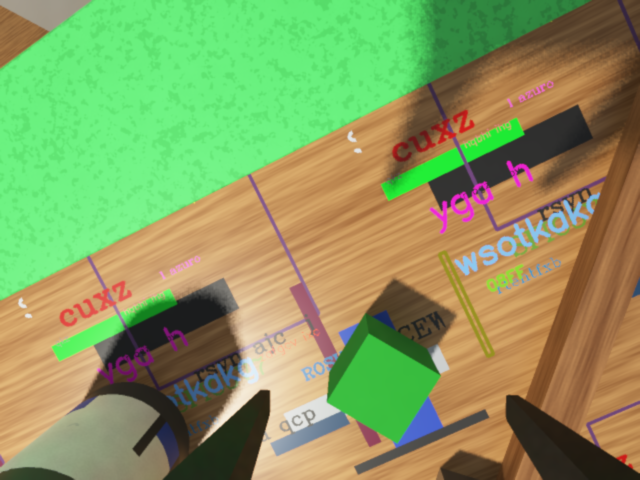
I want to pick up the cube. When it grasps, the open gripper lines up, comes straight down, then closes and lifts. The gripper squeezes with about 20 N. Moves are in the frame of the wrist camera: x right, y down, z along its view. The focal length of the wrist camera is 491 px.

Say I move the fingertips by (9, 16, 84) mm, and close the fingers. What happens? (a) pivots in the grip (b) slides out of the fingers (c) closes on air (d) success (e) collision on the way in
d

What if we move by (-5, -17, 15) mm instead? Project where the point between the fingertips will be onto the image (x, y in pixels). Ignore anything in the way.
(361, 325)

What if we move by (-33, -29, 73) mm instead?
(280, 272)

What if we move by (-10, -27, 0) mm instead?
(346, 296)

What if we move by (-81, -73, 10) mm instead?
(90, 128)

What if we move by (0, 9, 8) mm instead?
(382, 426)

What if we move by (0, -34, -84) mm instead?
(520, 334)
